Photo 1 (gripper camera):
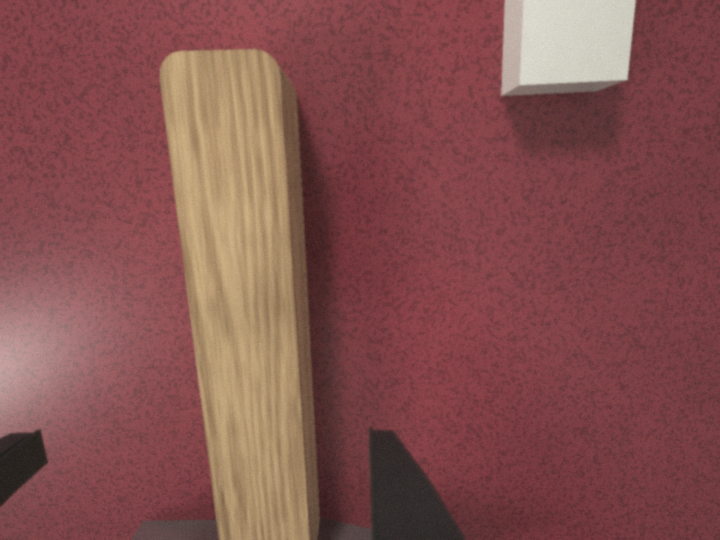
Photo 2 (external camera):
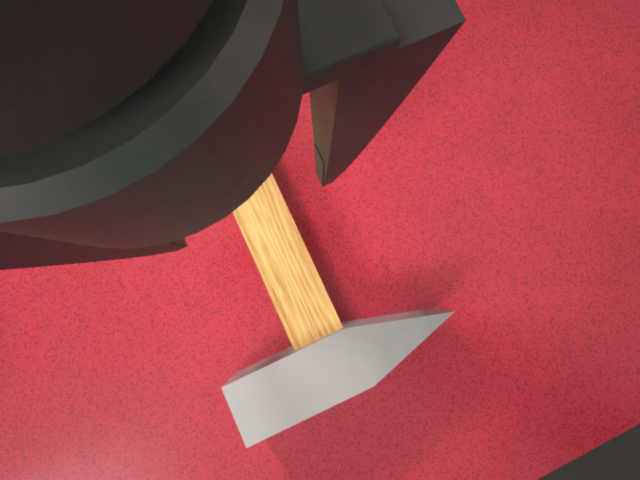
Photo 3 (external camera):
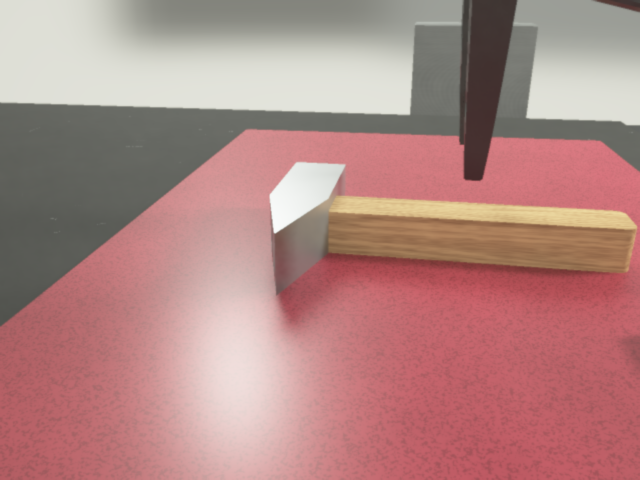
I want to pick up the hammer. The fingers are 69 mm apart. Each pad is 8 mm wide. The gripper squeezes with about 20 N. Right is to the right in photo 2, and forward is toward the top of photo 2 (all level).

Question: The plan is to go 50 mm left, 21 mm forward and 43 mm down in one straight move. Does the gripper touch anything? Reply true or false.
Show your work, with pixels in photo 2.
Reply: Path of the gripper's tip: (252, 208) to (182, 188)
Height above the table: 51 mm to 8 mm
After 44 mm, a finger hits the hammer at (259, 163).
Answer: true
